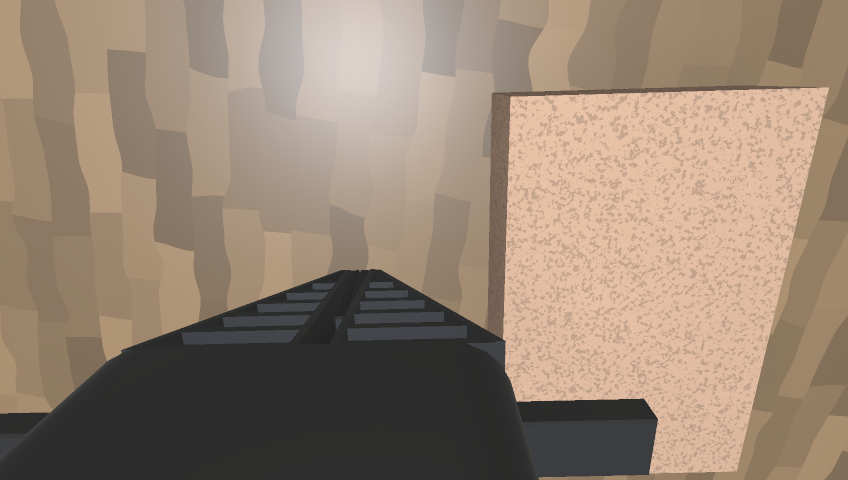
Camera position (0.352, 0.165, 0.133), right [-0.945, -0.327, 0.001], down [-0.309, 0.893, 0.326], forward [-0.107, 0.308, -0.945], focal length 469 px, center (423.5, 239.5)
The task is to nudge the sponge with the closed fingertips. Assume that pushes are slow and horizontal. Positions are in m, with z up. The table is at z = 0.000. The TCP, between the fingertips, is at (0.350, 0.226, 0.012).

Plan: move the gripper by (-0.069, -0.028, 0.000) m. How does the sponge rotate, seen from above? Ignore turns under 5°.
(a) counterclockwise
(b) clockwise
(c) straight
c

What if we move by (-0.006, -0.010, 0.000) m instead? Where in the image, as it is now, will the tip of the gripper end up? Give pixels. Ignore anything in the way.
(393, 269)

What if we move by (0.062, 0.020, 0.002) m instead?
(126, 290)
